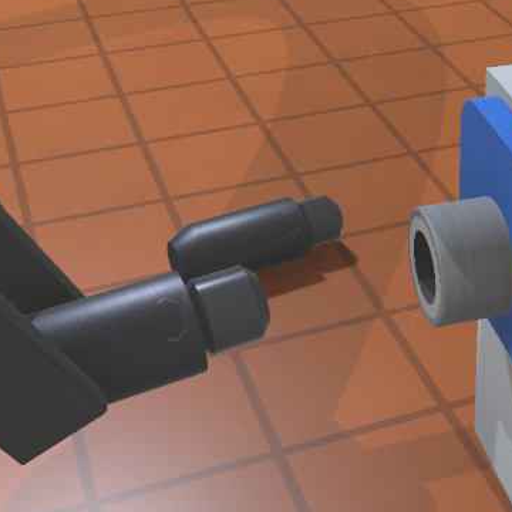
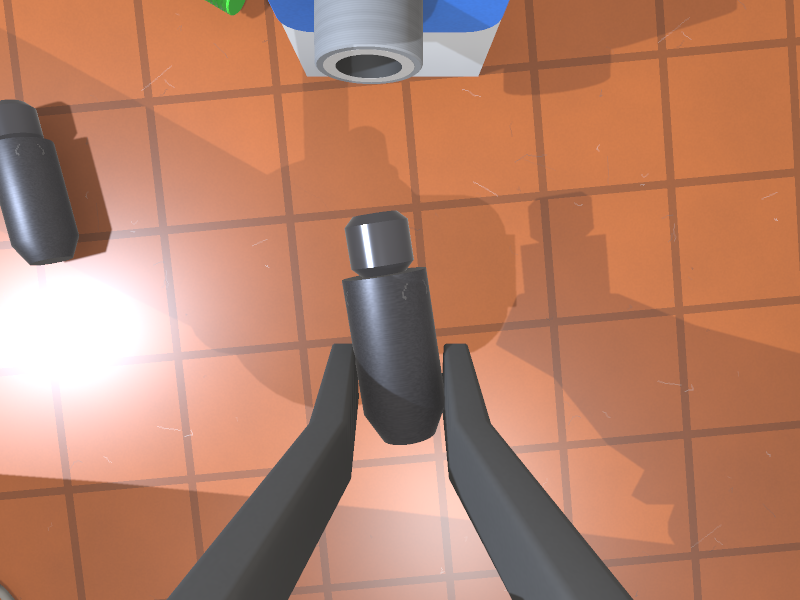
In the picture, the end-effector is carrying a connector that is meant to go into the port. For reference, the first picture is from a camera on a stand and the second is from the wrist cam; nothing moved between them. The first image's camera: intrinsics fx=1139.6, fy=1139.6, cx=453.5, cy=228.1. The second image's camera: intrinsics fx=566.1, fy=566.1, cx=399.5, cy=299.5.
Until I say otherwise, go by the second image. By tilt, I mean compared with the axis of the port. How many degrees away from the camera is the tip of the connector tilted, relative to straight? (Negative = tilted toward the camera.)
-3°

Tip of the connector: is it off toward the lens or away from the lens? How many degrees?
Toward the lens, 3°

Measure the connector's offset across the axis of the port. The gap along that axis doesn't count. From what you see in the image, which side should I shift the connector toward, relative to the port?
The left

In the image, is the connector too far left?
No

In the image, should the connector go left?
Yes

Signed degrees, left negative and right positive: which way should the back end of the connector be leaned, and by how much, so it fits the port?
-9°
